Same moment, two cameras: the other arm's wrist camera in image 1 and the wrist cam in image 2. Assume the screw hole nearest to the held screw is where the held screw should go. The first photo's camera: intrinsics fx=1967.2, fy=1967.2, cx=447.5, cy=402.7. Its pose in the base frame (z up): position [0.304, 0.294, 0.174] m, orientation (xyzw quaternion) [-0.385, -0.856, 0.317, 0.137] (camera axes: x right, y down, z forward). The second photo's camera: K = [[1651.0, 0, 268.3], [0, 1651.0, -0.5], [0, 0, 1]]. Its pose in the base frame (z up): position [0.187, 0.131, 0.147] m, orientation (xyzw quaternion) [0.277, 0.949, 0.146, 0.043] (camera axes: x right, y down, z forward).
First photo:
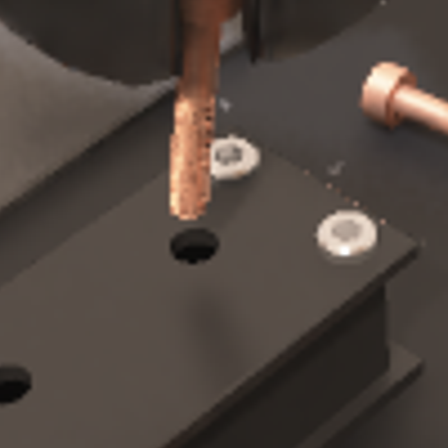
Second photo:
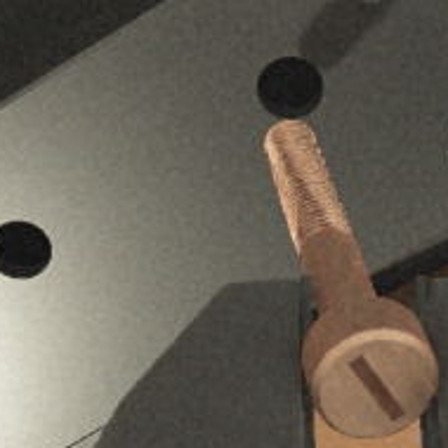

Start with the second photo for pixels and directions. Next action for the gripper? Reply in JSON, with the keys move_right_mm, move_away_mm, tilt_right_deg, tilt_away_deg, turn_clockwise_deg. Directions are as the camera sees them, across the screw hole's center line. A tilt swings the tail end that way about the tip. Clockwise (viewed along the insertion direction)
{"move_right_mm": 0.2, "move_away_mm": -1.5, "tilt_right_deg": -8, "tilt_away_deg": -5, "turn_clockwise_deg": 0}
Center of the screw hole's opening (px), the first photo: (194, 245)
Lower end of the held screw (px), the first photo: (187, 205)
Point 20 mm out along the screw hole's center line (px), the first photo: (173, 105)
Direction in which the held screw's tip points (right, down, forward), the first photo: [-0.15, 0.61, 0.77]
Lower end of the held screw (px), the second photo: (289, 141)
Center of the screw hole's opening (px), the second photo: (290, 88)
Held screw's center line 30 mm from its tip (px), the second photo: (369, 367)
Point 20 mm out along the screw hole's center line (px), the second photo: (293, 190)
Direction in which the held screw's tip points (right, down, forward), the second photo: [-0.15, -0.37, 0.92]
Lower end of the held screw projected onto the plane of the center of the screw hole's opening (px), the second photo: (287, 106)
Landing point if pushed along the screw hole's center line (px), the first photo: (195, 255)

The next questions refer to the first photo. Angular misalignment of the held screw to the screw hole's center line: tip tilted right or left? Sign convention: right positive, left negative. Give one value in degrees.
-9
